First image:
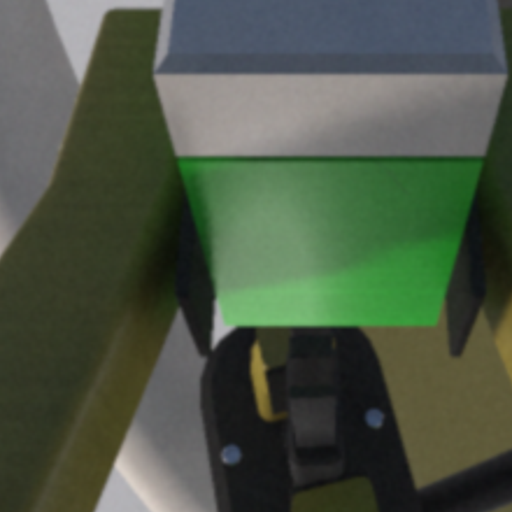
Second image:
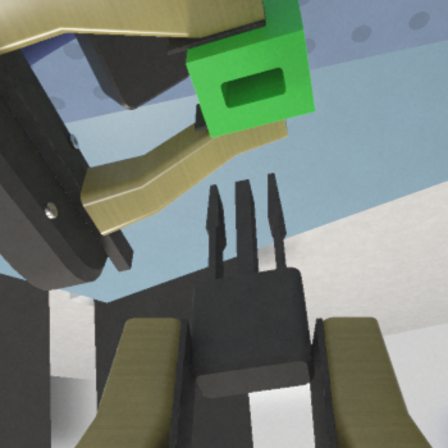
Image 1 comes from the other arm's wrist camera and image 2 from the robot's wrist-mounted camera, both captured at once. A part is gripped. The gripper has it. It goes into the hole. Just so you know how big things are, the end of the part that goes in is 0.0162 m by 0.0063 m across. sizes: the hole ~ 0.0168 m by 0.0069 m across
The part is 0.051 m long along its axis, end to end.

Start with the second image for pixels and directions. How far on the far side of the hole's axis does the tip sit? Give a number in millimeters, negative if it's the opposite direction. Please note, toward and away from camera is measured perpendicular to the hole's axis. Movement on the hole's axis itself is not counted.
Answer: +3.5
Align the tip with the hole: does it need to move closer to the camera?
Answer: Yes
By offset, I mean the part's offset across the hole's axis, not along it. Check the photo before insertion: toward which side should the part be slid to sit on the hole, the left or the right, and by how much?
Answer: The right, 2.9 mm
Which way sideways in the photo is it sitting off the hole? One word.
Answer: left
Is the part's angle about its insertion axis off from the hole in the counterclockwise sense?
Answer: No.
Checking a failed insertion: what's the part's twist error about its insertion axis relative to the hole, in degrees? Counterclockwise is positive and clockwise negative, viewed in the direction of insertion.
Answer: -2.8°
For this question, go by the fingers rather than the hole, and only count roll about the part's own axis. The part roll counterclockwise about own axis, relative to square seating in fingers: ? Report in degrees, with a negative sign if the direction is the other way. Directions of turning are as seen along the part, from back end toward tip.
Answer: +11.2
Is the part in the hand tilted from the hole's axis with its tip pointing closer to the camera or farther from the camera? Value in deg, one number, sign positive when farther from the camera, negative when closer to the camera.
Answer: +0.2
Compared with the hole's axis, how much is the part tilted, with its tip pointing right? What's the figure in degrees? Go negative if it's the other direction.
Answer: -1.0
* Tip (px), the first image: (310, 345)
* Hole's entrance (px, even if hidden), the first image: (330, 188)
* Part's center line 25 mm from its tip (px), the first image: (313, 393)
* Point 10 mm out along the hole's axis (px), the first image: (330, 230)
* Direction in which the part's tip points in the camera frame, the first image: [0.00, -0.55, -0.84]
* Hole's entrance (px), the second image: (253, 88)
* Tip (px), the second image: (244, 191)
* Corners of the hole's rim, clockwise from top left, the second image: (219, 83), (282, 66), (287, 93), (226, 109)
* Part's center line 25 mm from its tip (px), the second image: (248, 269)
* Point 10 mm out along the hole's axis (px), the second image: (254, 108)
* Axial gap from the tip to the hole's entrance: 39.0 mm
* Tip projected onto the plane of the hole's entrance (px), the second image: (243, 102)
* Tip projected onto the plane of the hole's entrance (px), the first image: (303, 218)
